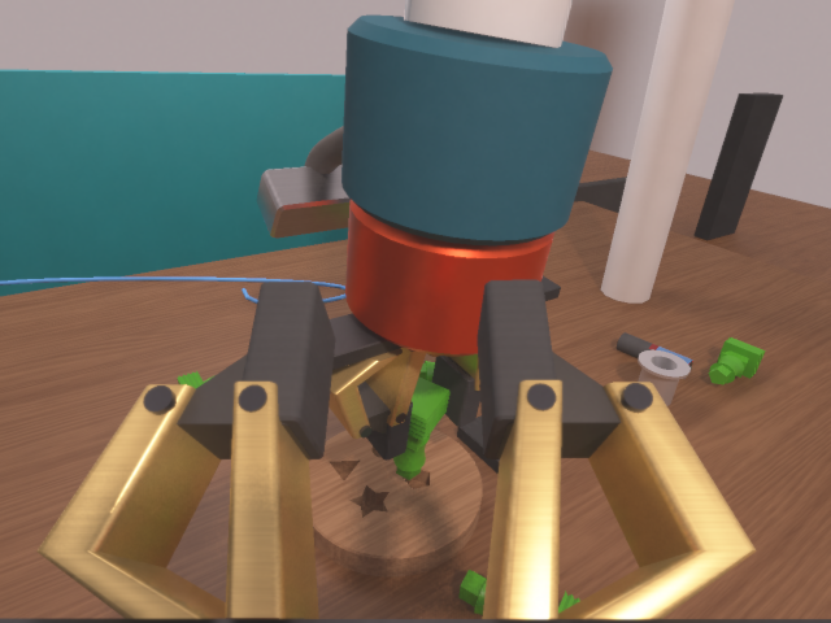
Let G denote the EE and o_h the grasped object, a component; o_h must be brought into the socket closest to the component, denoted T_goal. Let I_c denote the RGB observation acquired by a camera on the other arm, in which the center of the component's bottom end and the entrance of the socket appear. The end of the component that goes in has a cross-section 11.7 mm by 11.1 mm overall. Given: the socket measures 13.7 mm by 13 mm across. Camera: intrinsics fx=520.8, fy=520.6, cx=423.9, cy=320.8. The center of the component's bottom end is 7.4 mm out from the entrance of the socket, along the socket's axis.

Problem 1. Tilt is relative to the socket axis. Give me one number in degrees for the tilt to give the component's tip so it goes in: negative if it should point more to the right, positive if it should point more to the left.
-4°
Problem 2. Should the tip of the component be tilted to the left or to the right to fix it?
The tip should be tilted to the right.
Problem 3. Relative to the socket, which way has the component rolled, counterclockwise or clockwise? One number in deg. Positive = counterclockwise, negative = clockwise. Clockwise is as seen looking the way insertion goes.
26
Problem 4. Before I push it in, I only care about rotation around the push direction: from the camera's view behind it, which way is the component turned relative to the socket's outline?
Counterclockwise
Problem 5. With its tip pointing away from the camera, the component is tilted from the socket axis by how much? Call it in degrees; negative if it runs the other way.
5
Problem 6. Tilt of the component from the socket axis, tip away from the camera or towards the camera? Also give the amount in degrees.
Away, 5°
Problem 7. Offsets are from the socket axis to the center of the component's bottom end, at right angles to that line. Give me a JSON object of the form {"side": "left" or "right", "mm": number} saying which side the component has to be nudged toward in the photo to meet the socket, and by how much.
{"side": "right", "mm": 4.9}
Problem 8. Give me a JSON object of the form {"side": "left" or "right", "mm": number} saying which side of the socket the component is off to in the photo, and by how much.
{"side": "left", "mm": 4.9}
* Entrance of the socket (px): (417,477)
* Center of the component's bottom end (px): (407,470)
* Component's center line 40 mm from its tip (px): (417,407)
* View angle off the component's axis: 41°
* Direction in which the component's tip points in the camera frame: [-0.13, 0.83, 0.55]
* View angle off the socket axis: 45°
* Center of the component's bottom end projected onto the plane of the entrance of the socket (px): (407,481)
